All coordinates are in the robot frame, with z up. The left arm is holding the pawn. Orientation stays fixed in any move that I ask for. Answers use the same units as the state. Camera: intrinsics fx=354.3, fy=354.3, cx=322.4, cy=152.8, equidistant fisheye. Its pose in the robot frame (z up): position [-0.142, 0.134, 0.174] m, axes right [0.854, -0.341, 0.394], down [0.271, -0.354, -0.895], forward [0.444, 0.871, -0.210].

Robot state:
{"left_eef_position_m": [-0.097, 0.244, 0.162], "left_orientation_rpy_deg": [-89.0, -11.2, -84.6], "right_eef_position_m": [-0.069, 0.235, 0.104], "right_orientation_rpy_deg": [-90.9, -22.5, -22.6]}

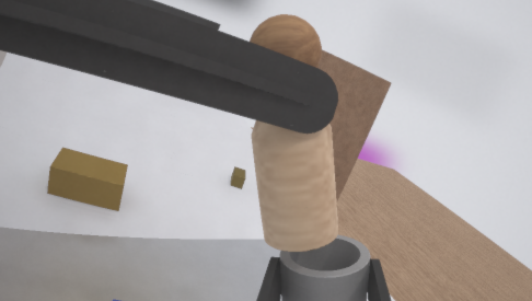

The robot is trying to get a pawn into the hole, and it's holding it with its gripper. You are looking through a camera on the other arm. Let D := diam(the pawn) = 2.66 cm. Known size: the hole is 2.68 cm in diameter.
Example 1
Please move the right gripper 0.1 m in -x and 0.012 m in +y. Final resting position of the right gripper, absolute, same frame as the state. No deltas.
[-0.169, 0.247, 0.104]
